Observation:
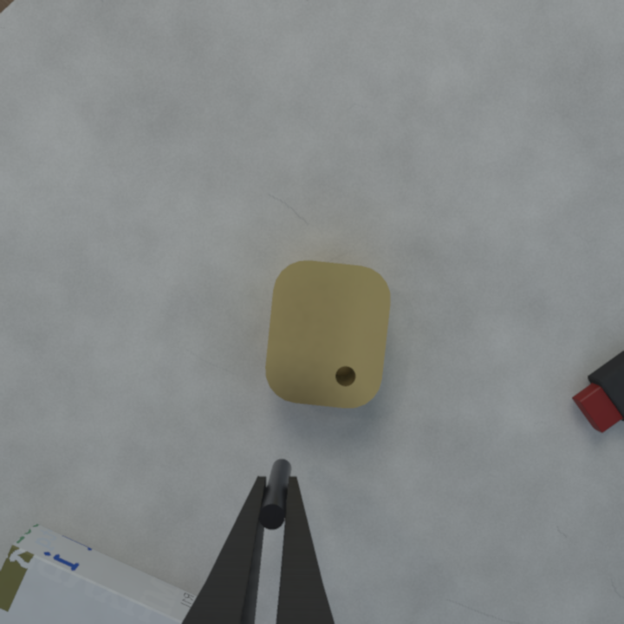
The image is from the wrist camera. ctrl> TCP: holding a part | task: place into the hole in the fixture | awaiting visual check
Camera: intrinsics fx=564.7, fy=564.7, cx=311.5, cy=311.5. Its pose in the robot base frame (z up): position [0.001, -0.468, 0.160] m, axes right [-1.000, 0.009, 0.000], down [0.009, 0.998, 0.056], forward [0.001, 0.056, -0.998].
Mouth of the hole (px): (345, 376)
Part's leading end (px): (281, 468)
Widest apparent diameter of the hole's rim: 20 px
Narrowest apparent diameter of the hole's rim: 20 px
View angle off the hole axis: 10°
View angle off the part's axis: 15°
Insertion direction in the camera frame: [0.00, -0.06, 1.00]
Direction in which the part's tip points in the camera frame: [0.00, 0.02, 1.00]
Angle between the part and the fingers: 20°
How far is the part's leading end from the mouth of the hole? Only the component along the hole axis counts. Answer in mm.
Hard to tell when looking along the axis: probably 0 to 6 mm. A look from the side would settle it.
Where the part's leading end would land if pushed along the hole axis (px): (282, 466)
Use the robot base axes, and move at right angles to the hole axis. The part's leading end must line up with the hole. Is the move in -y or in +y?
-y
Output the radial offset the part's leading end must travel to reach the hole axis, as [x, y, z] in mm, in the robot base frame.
[-22.6, -32.0, 0.0]
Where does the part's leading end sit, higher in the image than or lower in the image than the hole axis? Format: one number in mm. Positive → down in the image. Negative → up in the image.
32.2
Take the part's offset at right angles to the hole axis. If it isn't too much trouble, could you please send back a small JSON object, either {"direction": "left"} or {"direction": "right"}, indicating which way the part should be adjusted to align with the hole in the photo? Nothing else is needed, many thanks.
{"direction": "right"}
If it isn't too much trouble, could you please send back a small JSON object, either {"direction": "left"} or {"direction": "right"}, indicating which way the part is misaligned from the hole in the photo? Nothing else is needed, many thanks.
{"direction": "left"}
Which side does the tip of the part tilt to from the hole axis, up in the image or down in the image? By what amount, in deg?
Down, 4°
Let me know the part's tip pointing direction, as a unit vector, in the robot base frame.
[0.00, 0.07, -1.00]
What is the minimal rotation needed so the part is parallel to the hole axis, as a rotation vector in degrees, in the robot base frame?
[-4, 0, 0]
